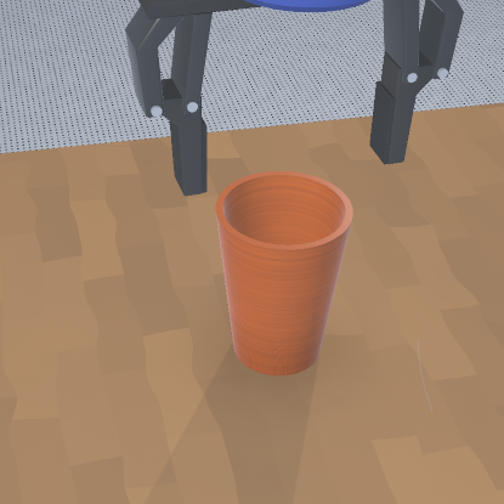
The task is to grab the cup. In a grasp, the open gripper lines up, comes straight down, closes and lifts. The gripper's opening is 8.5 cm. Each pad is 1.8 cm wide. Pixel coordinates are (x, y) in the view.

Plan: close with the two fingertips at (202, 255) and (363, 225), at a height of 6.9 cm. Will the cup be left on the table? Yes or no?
No
